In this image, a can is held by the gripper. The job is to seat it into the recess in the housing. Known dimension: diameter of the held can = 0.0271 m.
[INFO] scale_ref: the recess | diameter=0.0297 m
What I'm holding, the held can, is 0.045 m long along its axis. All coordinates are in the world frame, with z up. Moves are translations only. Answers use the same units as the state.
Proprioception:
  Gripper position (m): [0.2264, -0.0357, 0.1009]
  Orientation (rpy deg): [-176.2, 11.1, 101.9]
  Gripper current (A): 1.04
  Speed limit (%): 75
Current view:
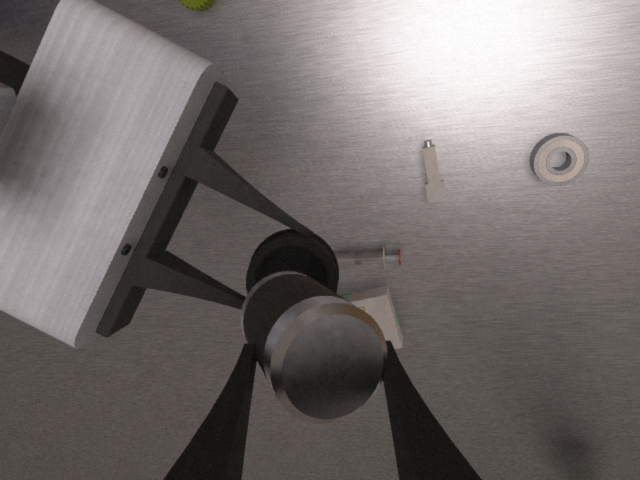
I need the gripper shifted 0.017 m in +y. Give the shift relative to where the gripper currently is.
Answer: [0.0000, 0.0170, 0.0000]
